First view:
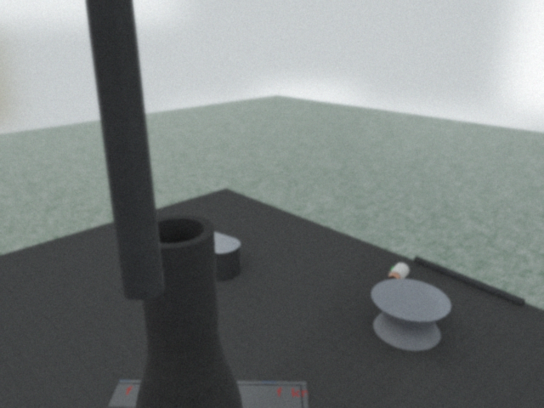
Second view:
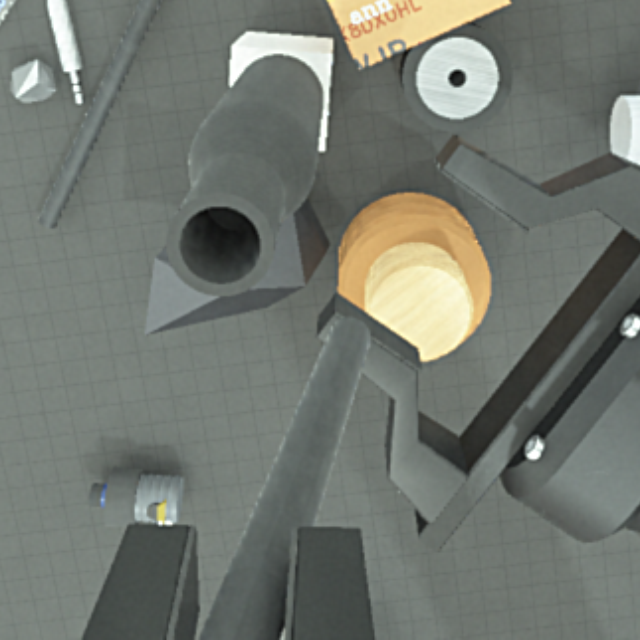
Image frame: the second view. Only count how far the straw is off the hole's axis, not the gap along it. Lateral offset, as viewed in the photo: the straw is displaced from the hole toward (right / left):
Right
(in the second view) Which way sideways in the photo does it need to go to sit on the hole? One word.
left
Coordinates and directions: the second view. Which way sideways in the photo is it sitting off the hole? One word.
right
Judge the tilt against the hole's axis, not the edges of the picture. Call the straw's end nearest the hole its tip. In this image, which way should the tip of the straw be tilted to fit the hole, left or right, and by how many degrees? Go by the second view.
Left, 9 degrees
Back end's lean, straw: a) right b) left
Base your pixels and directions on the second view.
b
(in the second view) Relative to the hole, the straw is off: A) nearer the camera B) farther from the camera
B
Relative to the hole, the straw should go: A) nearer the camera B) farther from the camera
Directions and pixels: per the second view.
A
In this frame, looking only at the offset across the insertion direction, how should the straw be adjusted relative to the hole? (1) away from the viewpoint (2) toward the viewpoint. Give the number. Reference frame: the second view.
2
